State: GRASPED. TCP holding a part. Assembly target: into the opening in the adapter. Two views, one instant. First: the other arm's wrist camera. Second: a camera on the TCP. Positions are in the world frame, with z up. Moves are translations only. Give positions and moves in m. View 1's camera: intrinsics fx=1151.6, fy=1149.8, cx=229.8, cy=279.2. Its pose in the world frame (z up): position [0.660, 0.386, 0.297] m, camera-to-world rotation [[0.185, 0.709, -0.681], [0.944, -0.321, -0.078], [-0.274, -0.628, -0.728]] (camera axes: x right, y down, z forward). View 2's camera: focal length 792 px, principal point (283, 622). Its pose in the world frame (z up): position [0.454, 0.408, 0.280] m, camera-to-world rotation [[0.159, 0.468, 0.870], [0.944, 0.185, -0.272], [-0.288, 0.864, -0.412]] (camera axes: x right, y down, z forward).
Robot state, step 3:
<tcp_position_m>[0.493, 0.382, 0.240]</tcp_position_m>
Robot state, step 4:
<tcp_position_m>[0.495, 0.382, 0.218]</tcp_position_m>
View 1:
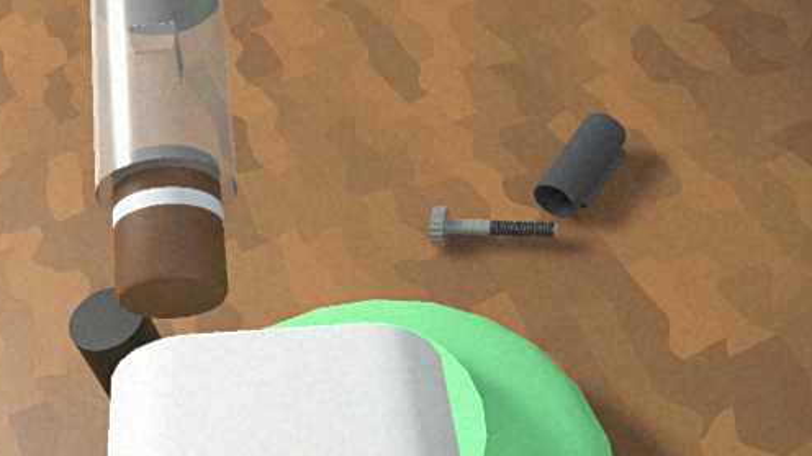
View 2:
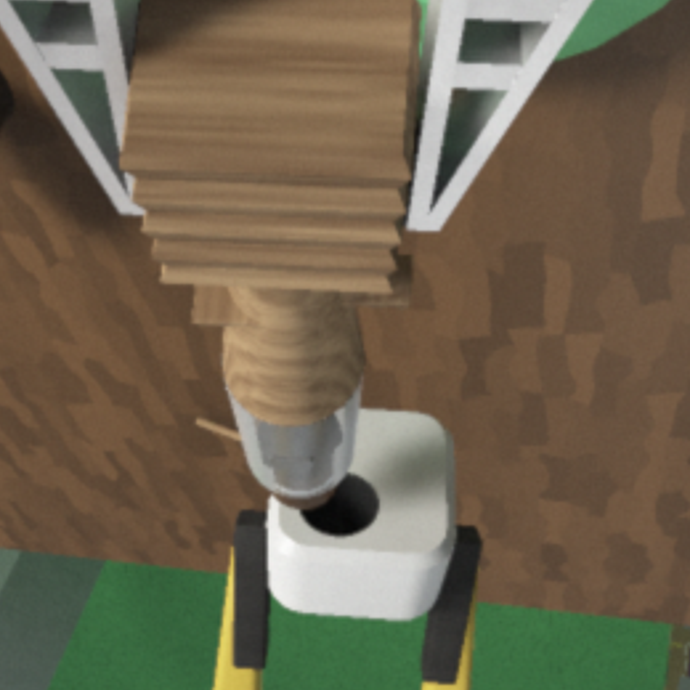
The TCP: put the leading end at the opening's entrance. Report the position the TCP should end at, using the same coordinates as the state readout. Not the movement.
[0.508, 0.386, 0.214]
